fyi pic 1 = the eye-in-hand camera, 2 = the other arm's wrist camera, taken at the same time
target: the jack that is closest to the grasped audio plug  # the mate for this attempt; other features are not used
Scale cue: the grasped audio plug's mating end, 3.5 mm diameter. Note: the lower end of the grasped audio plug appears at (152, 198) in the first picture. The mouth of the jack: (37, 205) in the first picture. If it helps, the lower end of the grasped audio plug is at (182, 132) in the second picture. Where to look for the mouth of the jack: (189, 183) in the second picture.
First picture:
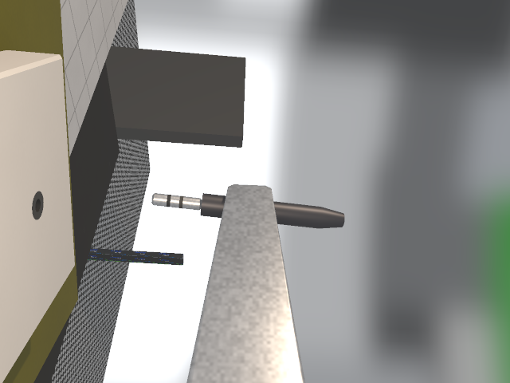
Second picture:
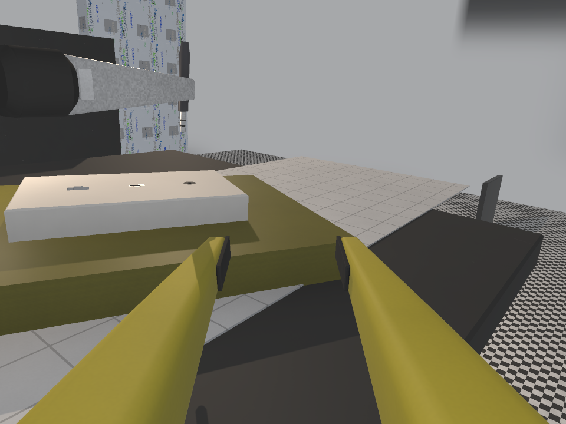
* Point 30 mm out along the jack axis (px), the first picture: (142, 212)
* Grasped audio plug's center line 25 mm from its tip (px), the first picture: (239, 208)
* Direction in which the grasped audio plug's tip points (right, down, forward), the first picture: [-0.99, -0.11, -0.12]
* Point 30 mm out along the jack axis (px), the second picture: (188, 138)
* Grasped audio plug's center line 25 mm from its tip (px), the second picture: (183, 93)
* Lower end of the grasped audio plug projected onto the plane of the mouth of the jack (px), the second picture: (183, 181)
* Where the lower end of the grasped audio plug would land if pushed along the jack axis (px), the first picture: (32, 191)

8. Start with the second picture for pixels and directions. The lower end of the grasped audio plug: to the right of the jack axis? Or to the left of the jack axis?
Left

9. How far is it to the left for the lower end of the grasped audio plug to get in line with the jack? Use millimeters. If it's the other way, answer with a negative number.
-4.1

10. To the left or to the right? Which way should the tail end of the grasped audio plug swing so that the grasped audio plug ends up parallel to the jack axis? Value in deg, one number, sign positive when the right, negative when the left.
-3

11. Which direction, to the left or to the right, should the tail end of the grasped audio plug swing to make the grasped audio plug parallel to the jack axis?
Left

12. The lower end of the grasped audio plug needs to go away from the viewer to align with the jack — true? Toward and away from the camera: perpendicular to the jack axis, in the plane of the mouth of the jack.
No

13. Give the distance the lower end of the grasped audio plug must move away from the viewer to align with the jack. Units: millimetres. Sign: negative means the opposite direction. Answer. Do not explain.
-5.0

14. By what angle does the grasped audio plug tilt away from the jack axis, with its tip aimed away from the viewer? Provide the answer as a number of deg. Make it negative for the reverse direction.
3

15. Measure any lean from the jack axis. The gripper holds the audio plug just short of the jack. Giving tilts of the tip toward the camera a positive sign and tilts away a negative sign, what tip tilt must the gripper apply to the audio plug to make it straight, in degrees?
+3°

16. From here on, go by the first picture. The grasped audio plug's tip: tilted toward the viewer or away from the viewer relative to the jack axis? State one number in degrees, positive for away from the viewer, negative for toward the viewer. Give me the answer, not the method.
-3

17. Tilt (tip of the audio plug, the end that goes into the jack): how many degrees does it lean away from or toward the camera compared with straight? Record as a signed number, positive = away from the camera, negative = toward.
-3°
